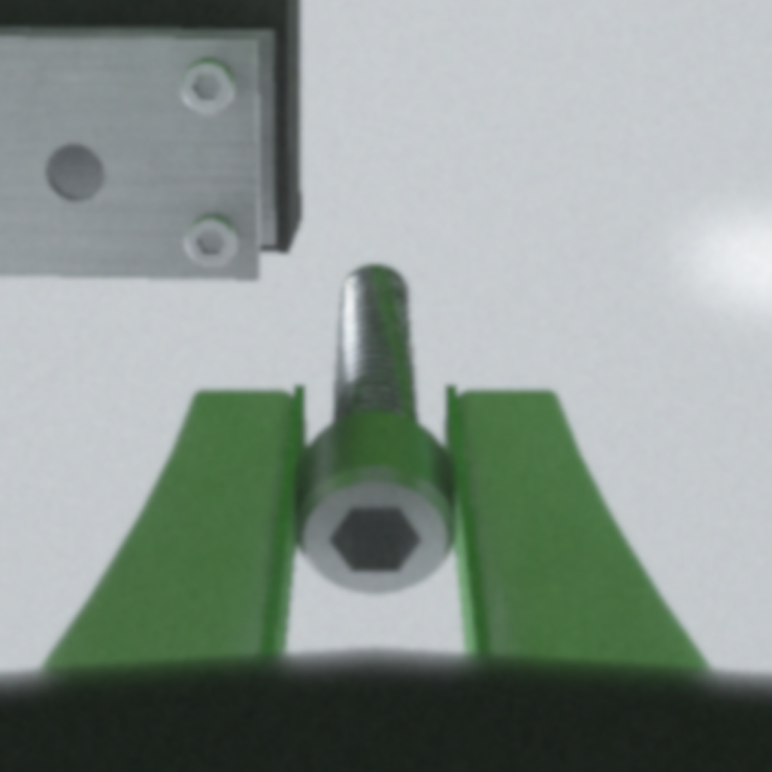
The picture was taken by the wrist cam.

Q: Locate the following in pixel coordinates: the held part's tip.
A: (375, 293)
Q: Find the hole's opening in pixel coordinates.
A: (75, 172)
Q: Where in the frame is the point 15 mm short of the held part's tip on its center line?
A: (375, 400)
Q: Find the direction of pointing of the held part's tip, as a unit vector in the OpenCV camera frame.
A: [0.00, -0.36, 0.93]
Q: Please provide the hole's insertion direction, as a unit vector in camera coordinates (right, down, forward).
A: [0.03, -0.19, 0.98]
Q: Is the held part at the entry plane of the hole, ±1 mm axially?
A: no
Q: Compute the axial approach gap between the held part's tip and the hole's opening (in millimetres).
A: 38
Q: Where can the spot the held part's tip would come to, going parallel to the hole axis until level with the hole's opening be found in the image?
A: (384, 189)
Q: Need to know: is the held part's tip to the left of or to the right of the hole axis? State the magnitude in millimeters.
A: 38 mm right
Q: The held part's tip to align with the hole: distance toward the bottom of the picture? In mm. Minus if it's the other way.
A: -2
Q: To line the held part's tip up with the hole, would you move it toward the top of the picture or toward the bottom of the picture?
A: up
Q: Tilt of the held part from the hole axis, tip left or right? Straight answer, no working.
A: left
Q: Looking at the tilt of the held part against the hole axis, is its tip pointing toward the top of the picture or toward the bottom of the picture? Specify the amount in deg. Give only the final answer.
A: 10.3 degrees up
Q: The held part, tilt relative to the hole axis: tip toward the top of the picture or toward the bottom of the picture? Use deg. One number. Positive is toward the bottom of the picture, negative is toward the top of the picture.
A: -10.3
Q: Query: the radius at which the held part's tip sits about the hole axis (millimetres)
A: 38
